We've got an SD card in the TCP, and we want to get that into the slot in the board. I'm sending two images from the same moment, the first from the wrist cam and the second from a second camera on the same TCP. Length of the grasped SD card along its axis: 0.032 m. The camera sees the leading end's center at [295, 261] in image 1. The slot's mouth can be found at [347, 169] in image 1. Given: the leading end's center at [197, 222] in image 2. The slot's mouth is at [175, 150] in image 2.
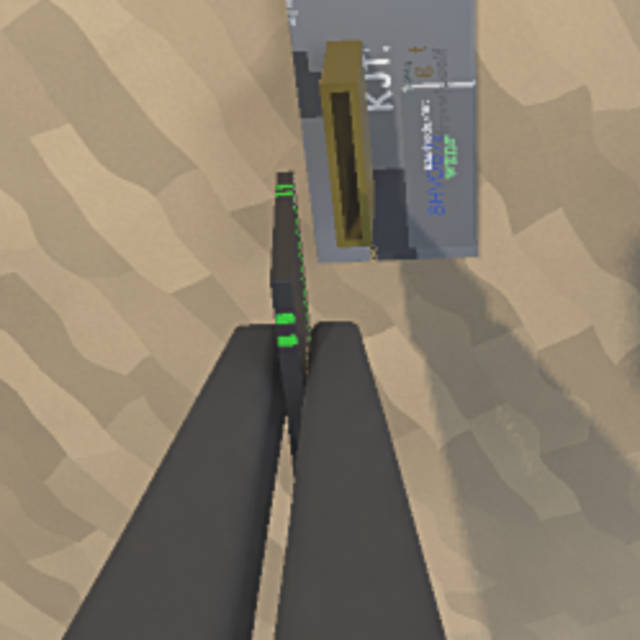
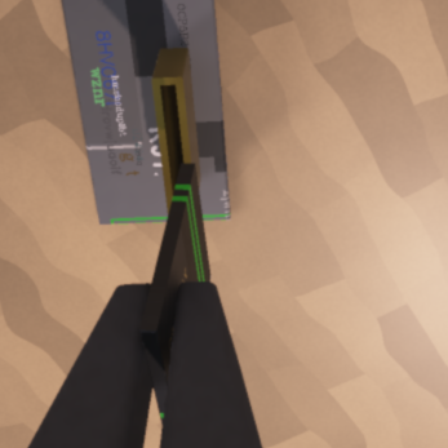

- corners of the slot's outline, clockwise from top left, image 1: [329, 92], [349, 91], [362, 239], [344, 240]
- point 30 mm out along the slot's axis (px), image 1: [334, 296]
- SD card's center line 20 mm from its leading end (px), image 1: [294, 334]
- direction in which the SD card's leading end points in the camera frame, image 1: [-0.09, -0.42, 0.90]
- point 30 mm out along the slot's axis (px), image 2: [158, 242]
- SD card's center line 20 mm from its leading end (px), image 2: [176, 320]
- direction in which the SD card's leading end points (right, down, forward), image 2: [0.10, -0.71, 0.70]
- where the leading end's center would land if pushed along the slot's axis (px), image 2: [205, 153]
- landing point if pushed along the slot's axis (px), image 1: [309, 165]
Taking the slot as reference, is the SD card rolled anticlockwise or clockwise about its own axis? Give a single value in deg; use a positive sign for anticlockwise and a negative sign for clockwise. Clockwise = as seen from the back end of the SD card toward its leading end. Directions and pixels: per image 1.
0
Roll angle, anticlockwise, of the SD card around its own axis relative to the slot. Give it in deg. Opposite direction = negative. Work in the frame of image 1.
0
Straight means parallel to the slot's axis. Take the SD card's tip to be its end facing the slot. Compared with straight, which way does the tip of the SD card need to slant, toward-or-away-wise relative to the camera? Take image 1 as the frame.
Toward the camera
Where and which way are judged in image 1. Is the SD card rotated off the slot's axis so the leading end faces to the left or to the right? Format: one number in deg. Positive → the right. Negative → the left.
-3
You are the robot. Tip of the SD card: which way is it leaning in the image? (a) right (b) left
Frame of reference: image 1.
b
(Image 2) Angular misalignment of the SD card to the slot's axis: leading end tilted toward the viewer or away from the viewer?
toward
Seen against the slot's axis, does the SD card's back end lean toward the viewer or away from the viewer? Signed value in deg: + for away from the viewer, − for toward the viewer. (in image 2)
13
